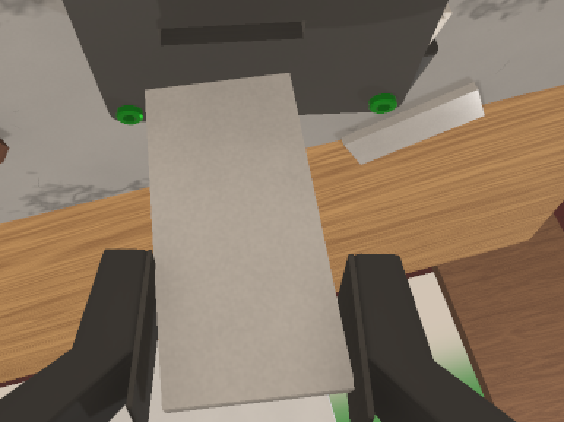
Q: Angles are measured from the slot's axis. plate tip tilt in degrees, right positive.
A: -5
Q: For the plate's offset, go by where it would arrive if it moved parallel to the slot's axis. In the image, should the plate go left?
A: No
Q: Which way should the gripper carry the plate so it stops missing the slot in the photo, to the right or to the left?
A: It should carry it to the right.
